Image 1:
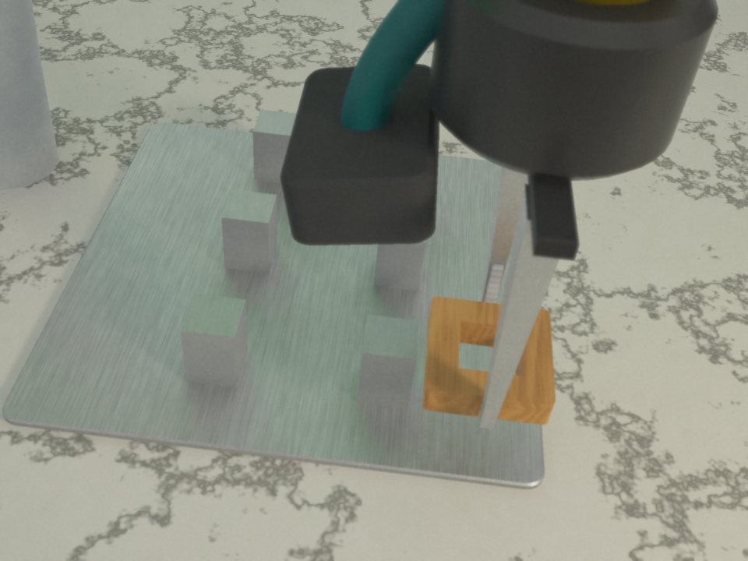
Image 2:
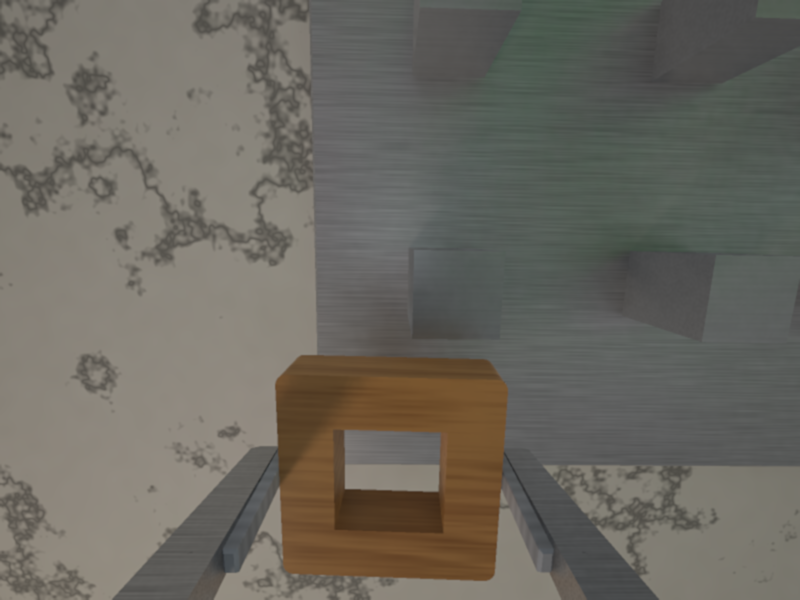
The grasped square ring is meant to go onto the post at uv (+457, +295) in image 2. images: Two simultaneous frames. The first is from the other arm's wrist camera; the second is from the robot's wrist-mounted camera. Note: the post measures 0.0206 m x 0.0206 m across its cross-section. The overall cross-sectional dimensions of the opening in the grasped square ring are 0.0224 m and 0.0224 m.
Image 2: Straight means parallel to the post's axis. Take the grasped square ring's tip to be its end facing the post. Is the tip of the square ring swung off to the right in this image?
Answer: Yes.
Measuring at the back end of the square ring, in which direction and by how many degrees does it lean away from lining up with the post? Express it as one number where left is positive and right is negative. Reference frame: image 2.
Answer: +2°
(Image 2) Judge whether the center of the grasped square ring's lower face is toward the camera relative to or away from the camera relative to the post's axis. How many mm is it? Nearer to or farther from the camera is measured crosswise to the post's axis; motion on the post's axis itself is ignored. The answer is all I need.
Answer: Away, 30.8 mm
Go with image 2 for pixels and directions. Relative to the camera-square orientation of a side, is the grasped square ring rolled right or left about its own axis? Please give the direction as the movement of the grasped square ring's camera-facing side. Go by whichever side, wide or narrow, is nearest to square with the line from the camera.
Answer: Left
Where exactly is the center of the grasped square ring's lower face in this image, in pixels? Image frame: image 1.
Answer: (485, 369)
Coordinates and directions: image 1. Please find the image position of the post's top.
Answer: (391, 336)
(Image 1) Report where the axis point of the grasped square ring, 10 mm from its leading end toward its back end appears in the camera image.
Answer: (489, 351)
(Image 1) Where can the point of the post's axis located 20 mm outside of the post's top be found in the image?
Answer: (396, 299)
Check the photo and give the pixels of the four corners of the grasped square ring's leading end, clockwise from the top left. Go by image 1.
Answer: (428, 317), (543, 331), (548, 426), (421, 410)
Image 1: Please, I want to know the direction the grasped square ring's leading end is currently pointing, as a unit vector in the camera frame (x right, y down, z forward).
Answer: [-0.07, 0.70, 0.71]
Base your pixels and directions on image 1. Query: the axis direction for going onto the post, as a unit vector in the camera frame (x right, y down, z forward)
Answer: [-0.08, 0.73, 0.68]
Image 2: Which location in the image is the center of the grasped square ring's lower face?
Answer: (392, 447)
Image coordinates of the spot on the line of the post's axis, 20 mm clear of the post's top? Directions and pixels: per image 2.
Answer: (478, 313)
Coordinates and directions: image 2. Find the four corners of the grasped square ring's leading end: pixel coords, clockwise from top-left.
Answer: (294, 354), (493, 358), (482, 533), (300, 527)
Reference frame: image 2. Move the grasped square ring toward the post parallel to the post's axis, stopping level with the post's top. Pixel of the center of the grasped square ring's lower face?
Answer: (392, 437)
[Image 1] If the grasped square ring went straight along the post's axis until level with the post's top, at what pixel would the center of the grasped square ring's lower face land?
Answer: (483, 376)
